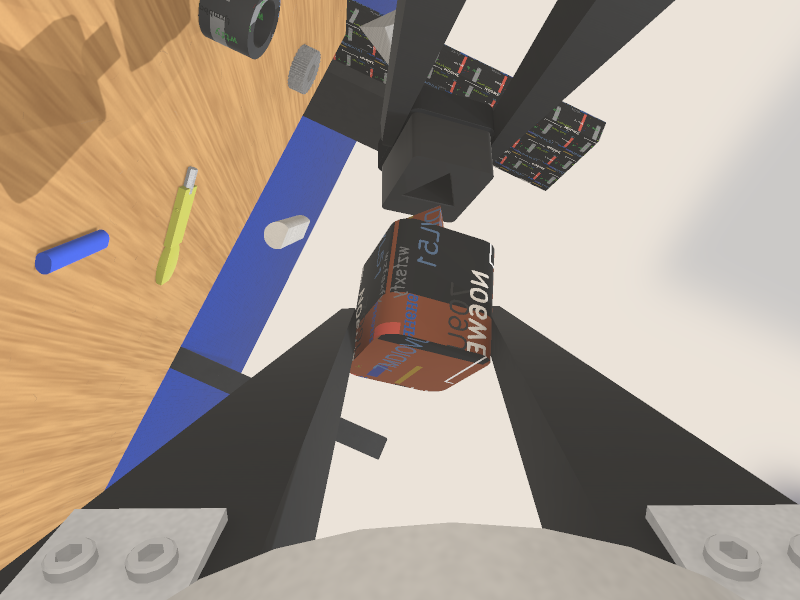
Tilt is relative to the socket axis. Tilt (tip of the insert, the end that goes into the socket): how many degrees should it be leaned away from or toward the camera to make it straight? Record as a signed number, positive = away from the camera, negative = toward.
-4°
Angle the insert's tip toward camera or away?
toward
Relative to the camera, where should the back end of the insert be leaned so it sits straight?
Away from the camera
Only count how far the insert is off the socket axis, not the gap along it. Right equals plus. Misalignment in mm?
-2 mm
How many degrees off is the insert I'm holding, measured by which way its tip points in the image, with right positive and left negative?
6°
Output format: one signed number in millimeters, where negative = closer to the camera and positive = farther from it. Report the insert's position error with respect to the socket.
-1
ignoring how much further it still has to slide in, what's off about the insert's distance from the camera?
it's too close
